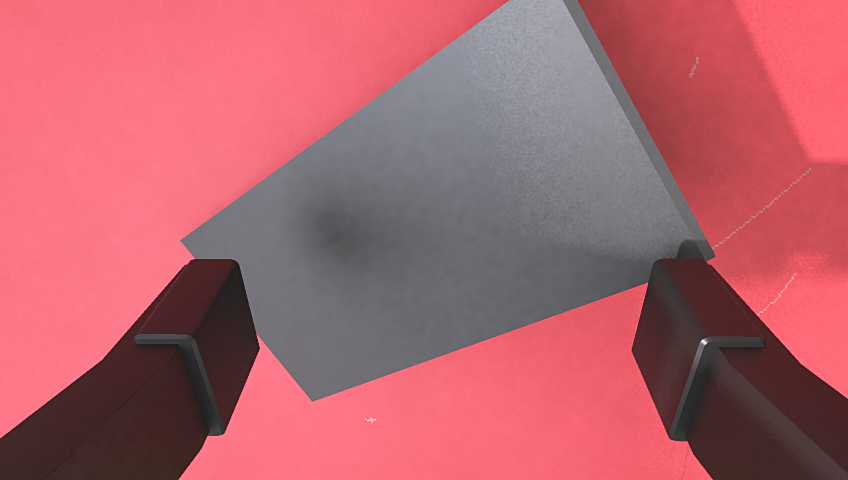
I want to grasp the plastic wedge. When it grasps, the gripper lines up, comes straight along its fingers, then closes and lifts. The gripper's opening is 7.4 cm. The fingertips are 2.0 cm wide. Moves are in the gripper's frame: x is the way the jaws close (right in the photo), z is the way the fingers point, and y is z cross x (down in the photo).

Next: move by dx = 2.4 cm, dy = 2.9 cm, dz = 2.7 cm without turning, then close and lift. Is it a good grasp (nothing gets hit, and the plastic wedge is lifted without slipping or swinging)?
No

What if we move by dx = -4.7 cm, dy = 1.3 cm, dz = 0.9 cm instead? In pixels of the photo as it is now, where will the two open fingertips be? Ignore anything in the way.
(69, 325) and (399, 326)

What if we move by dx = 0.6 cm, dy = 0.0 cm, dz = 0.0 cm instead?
(282, 307) and (673, 308)

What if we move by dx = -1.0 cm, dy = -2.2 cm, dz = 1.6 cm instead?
(206, 167) and (585, 165)
